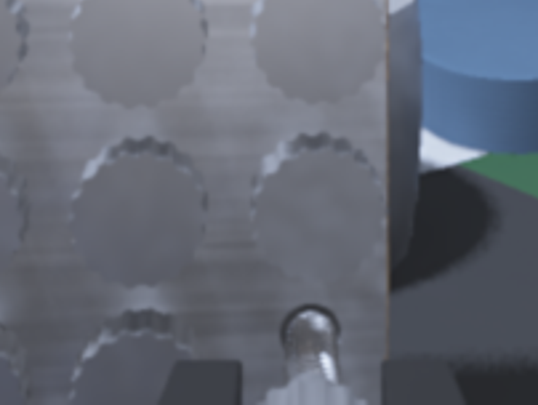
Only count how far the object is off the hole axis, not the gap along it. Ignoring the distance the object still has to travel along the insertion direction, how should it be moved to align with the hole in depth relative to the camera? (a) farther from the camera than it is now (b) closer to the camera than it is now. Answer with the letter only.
a
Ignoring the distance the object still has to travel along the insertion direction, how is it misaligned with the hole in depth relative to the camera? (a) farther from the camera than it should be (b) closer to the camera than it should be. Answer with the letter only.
b
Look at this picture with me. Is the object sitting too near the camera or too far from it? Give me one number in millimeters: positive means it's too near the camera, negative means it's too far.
+0.7 mm
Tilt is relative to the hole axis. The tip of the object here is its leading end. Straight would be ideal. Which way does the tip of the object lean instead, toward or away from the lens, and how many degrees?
Away from the lens, 3°
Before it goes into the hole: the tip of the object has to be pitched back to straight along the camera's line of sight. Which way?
Toward the lens
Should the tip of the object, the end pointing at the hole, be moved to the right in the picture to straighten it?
No
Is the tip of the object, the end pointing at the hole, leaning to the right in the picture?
Yes
